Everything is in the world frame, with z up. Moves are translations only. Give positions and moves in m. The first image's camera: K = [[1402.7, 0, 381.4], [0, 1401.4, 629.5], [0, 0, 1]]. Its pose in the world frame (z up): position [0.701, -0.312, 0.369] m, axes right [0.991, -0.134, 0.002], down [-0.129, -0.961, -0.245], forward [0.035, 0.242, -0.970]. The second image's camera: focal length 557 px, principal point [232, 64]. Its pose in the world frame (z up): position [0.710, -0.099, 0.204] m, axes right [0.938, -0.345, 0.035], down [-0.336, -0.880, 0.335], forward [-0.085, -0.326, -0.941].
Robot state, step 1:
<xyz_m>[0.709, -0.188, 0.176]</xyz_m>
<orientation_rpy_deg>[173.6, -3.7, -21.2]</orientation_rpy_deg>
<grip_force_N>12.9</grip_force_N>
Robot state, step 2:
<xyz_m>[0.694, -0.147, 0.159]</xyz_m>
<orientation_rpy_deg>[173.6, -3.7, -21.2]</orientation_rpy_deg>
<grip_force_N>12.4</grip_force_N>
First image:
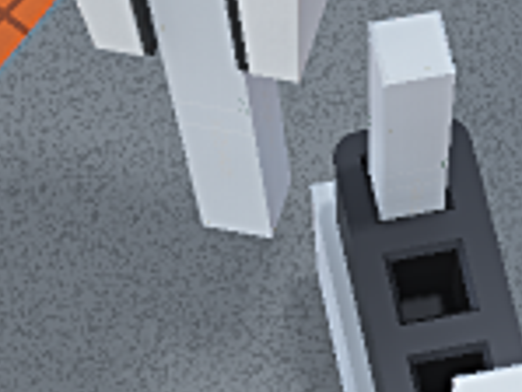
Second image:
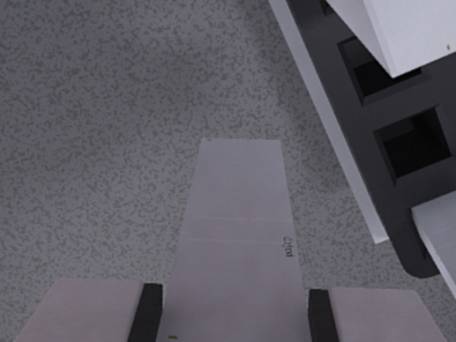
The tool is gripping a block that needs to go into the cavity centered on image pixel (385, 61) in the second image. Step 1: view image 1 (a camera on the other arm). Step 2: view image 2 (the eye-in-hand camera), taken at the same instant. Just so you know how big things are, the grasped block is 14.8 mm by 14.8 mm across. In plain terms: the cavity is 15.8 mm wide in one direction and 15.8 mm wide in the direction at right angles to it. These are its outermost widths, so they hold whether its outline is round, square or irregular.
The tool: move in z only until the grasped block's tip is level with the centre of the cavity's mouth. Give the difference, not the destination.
[0.000, 0.000, -0.035]
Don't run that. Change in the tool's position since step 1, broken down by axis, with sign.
[-0.015, 0.041, -0.017]
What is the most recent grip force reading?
12.4 N
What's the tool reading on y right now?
-0.147 m
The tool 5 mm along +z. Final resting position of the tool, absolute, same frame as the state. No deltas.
[0.694, -0.147, 0.164]
